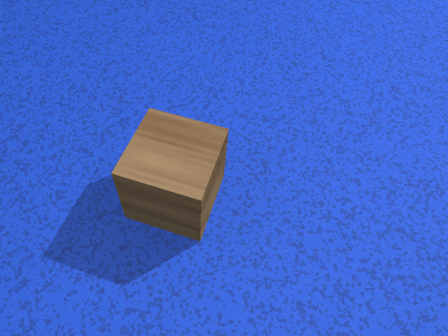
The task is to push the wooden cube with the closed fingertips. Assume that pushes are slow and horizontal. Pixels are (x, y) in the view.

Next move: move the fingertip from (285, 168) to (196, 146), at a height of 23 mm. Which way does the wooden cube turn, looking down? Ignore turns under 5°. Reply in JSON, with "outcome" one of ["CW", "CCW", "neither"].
{"outcome": "CCW"}

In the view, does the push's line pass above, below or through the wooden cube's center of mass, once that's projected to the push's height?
Above it

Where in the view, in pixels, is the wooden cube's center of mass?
(174, 174)

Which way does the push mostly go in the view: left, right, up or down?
left
